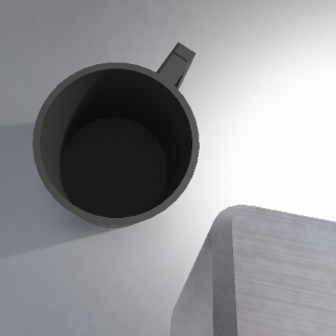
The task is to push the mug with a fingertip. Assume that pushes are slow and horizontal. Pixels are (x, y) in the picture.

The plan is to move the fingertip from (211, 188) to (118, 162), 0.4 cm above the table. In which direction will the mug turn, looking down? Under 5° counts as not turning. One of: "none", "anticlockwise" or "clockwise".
none
